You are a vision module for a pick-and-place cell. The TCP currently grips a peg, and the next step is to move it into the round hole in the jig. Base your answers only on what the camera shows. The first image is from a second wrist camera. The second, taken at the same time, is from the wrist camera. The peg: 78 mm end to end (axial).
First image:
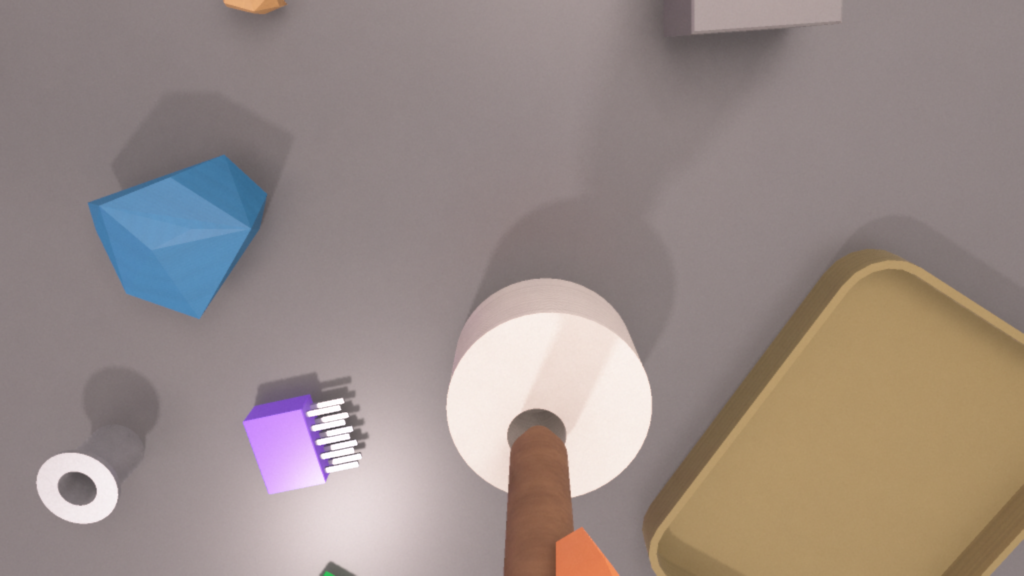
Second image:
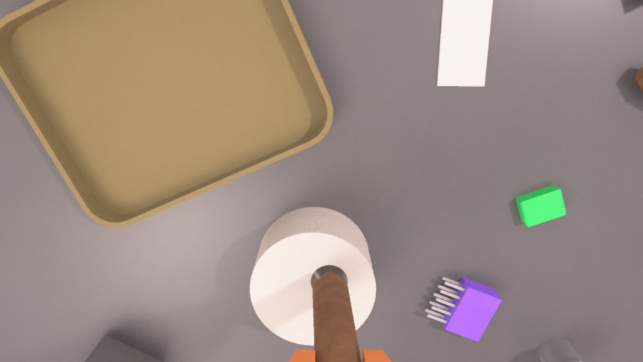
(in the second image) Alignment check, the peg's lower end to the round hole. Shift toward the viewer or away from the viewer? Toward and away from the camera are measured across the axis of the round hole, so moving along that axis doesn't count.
away

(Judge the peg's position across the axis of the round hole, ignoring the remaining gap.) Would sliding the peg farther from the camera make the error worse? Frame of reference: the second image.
No

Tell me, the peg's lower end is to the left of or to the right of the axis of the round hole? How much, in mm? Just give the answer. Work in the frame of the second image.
0.1 mm right

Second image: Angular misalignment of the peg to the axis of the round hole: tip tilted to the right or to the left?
left

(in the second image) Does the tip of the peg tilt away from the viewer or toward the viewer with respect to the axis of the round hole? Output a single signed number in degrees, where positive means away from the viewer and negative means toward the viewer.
0
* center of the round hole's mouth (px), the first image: [536, 435]
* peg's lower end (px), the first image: [538, 438]
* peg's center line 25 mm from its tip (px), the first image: [539, 488]
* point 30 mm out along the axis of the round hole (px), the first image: [540, 493]
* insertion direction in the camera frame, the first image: [0.00, -0.29, 0.96]
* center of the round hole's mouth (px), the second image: [329, 281]
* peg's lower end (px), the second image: [329, 280]
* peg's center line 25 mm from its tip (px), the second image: [332, 310]
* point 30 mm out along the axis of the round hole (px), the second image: [330, 319]
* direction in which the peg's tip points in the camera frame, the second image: [-0.03, -0.28, 0.96]
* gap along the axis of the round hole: 0.3 mm
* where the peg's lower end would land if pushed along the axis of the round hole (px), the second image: [329, 280]
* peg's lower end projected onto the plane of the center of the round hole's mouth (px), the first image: [538, 438]

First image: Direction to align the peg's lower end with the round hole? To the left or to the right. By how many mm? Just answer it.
0.4 mm left

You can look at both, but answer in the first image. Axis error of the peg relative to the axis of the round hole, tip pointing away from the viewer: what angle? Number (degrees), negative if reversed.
-1

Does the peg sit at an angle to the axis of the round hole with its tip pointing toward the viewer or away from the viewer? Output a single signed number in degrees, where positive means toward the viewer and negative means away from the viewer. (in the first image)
1
